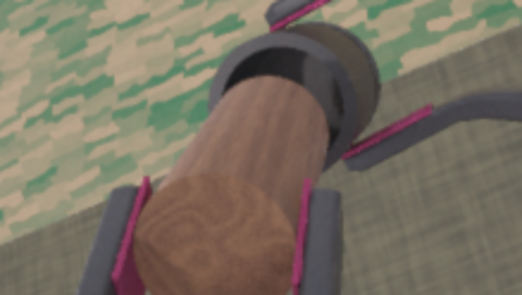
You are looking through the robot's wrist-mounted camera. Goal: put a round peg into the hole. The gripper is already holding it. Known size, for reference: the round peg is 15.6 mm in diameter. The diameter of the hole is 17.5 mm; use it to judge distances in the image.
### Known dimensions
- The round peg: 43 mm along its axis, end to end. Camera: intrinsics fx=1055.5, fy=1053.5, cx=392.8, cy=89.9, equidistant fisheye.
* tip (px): [269, 134]
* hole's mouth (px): [281, 109]
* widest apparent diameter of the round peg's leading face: 118 px
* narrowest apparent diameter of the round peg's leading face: 113 px
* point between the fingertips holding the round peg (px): [230, 208]
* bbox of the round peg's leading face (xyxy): [211, 76, 328, 190]
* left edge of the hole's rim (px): [220, 108]
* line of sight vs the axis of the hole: 15 deg
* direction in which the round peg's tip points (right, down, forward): [0.01, -0.22, 0.98]
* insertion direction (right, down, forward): [0.11, -0.12, 0.99]

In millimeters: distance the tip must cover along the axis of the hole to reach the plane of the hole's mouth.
Hard to tell when looking along the axis: about 1 to 17 mm. A look from the side would settle it.
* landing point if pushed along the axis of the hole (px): [281, 125]
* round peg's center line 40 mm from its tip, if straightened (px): [177, 202]

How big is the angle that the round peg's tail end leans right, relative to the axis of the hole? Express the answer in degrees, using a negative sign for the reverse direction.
+6

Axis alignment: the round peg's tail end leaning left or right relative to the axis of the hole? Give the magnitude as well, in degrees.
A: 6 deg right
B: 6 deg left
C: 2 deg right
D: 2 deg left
A

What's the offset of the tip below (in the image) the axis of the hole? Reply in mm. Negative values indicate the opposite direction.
+2.3

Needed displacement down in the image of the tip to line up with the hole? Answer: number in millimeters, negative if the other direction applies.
-2.3

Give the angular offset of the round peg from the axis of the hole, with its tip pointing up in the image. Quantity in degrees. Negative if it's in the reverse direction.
+6
